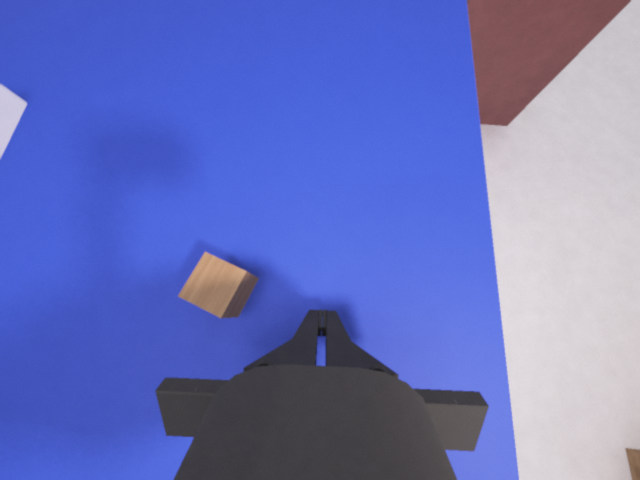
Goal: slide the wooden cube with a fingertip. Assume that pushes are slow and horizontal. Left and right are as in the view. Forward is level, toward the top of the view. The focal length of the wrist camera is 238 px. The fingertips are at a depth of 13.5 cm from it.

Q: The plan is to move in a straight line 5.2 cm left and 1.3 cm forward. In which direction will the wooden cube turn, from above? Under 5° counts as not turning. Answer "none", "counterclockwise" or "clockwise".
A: none

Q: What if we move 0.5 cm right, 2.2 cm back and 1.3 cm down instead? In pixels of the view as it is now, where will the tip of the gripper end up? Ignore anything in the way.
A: (331, 352)
